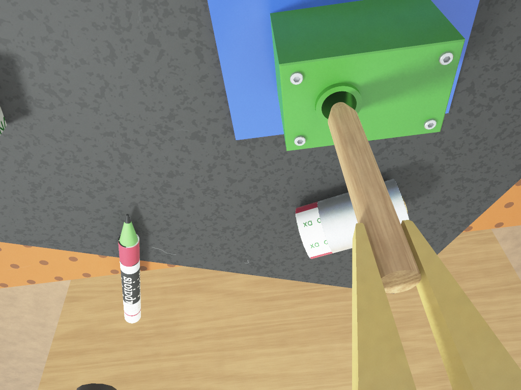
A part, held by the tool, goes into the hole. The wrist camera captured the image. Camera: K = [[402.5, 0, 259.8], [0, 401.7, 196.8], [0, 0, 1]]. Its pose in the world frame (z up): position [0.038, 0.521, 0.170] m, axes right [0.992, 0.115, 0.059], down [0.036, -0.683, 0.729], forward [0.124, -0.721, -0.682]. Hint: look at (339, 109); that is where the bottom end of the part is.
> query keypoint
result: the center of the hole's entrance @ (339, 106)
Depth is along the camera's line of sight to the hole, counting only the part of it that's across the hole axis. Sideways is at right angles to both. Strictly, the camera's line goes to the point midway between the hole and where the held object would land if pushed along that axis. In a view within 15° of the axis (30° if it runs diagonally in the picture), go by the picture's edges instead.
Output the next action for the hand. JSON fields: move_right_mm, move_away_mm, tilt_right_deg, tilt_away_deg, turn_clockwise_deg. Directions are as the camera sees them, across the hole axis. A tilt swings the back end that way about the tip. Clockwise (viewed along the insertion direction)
{"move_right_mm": 0.2, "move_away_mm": -0.3, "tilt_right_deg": 0, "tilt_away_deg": 0, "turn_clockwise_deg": 0}
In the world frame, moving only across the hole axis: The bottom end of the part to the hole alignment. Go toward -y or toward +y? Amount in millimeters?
0.4 mm +y
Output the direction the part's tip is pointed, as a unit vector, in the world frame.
[-0.01, 0.00, -1.00]
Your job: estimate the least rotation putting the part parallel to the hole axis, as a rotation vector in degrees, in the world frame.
[0, 0, 0]
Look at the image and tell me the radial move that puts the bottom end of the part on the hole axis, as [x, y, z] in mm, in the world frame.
[0.0, 0.4, 0.0]
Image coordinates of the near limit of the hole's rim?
(334, 92)
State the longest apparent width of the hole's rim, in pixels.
36
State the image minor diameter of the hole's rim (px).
28
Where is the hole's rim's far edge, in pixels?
(343, 119)
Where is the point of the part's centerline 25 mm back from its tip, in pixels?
(354, 154)
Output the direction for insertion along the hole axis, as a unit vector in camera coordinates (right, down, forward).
[-0.06, -0.73, 0.68]
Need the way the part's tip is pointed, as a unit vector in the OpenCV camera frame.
[-0.07, -0.73, 0.68]
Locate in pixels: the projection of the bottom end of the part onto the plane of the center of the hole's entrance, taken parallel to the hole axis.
(338, 107)
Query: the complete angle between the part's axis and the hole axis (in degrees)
0
